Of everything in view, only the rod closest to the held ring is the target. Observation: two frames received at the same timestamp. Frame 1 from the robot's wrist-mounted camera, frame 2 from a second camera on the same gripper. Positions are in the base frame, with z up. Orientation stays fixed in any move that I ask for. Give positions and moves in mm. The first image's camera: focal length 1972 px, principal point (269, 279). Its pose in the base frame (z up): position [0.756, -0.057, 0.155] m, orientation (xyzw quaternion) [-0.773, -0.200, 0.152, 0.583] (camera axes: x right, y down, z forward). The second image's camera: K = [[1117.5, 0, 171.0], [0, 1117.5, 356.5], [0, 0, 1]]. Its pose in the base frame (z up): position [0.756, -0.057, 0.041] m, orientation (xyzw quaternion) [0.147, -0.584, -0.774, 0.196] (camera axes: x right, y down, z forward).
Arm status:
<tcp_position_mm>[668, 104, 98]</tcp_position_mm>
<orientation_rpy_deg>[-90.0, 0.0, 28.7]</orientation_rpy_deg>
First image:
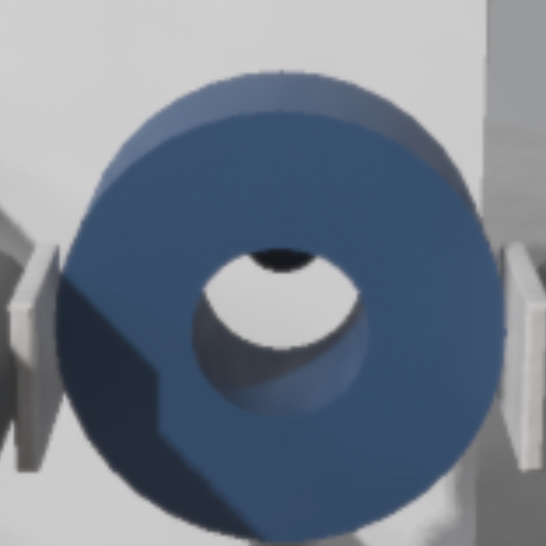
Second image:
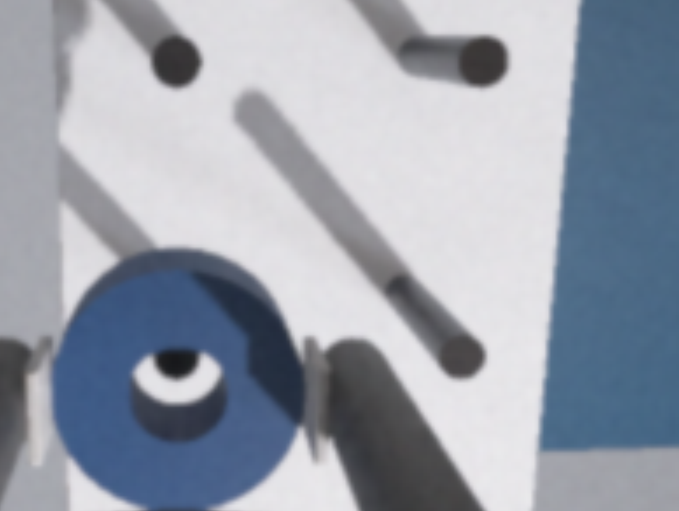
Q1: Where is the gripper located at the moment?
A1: [668, 104, 98]
